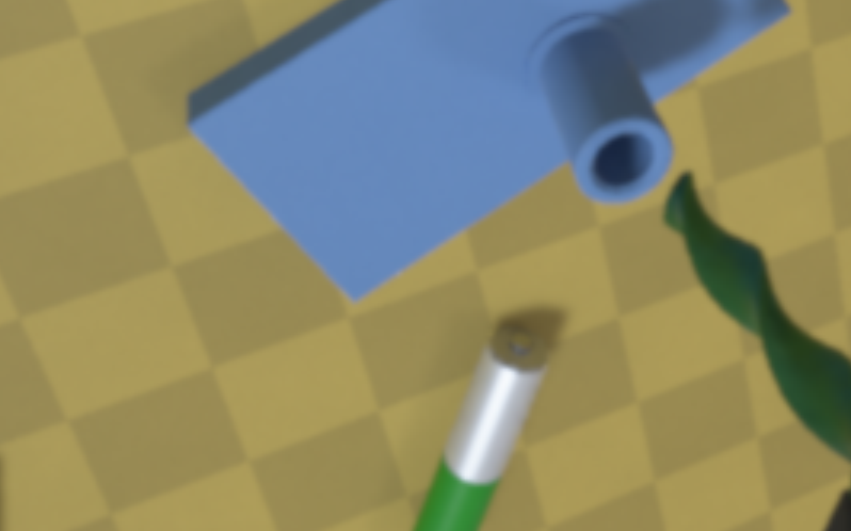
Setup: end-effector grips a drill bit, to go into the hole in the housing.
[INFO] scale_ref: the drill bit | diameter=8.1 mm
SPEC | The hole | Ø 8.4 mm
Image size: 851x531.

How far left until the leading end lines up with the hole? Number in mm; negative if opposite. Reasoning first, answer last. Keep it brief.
Leading end at [678, 198], hole at [625, 162]
Gap along the axis ≈ 7.2 mm
Pushed straight in, it lands at [662, 164]
Its miss has a component of 32.5 px right
Scale that way ≈ 7.71 px/mm
Offset = 32.5 / 7.71 = 4.2 mm
Answer: 4.2

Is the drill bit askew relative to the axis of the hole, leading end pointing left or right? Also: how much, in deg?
left, 8°

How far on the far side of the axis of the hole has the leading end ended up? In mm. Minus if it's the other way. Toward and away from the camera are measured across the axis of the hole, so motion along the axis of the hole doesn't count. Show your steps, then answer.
Leading end at [678, 198], hole at [625, 162]
Gap along the axis ≈ 7.2 mm
Pushed straight in, it lands at [662, 164]
Its miss has a component of 18.6 px to the far side
Scale that way ≈ 5.89 px/mm
Offset = 18.6 / 5.89 = 3.2 mm
Answer: 3.2

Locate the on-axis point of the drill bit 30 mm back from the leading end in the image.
[792, 346]

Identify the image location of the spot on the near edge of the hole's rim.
[614, 139]

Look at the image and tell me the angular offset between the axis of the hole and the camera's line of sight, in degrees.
40°

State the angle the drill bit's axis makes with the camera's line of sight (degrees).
41°

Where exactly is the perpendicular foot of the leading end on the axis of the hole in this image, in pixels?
[641, 197]
